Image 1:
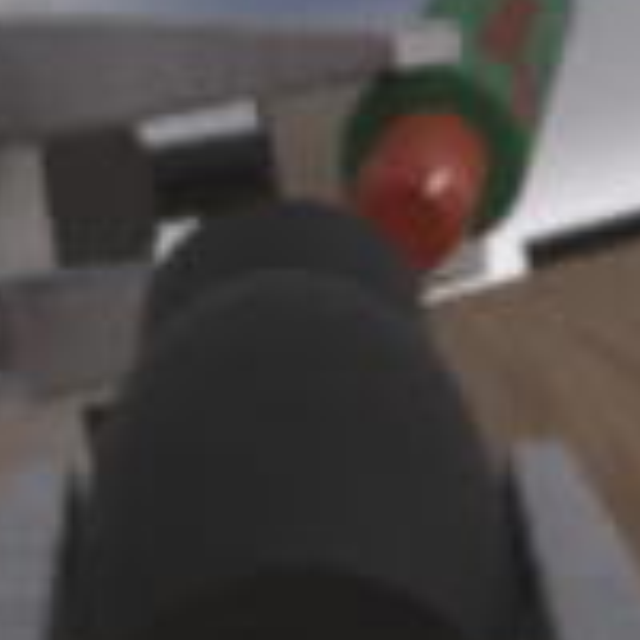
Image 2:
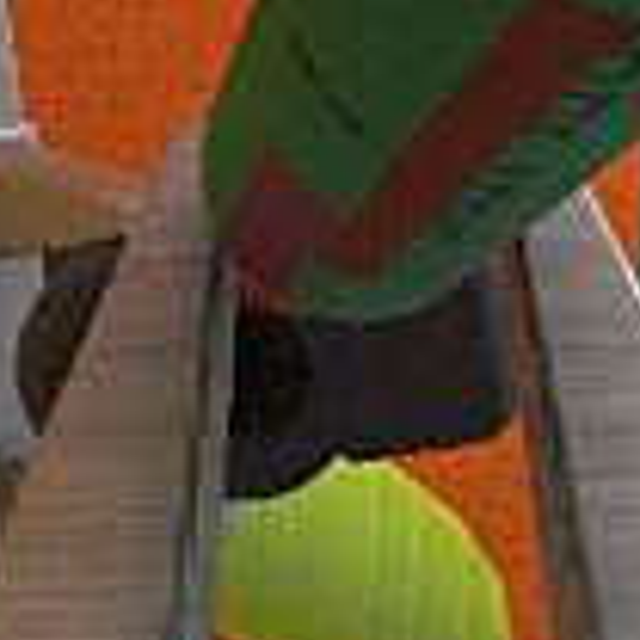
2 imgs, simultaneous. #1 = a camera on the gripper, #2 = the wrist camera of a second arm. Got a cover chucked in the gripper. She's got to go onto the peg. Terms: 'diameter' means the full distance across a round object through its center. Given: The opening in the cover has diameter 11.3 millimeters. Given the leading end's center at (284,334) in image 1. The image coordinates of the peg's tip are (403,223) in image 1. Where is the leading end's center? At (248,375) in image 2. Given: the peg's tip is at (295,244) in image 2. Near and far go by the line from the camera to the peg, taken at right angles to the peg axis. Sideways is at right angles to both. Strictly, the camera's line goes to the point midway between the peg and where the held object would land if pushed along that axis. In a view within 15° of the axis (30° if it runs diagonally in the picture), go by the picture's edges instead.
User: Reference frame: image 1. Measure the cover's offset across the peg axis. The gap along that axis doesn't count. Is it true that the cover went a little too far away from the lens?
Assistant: Yes
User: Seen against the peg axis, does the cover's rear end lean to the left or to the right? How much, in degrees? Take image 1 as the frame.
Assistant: right, 12 deg
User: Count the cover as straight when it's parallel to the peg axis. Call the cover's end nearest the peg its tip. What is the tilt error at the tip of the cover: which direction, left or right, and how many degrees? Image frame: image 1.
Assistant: Left, 12°
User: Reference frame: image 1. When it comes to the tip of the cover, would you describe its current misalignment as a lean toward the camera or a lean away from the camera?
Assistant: Toward
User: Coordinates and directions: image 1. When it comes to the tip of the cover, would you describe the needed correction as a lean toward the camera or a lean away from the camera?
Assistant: Away
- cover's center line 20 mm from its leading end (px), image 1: (289,461)
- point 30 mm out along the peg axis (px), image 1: (355,324)
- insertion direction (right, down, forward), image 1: [0.18, -0.39, 0.90]
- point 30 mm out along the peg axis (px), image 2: (244,312)
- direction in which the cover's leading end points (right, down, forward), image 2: [0.33, -0.06, -0.94]
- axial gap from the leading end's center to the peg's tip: 31.2 mm
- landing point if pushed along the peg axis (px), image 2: (302,316)
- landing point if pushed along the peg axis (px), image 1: (344,228)
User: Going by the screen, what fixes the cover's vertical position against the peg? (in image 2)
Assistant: Bring it higher
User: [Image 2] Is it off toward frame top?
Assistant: No
